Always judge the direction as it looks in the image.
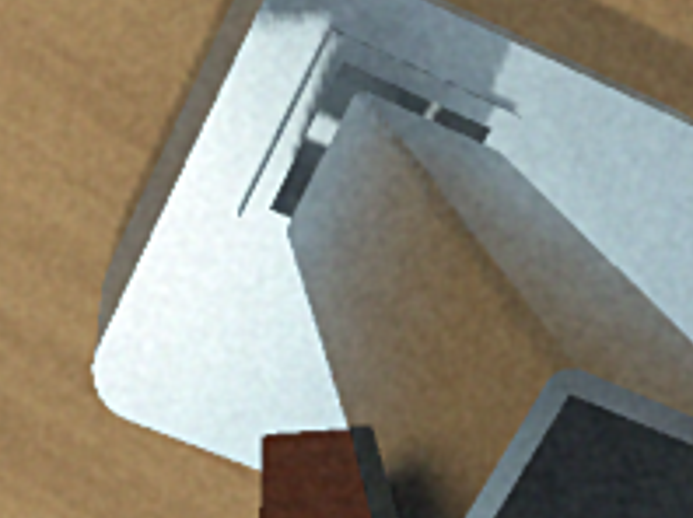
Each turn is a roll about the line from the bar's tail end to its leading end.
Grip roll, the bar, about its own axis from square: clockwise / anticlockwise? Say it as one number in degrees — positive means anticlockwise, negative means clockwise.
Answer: -28

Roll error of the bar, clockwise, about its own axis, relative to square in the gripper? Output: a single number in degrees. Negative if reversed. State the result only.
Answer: 28
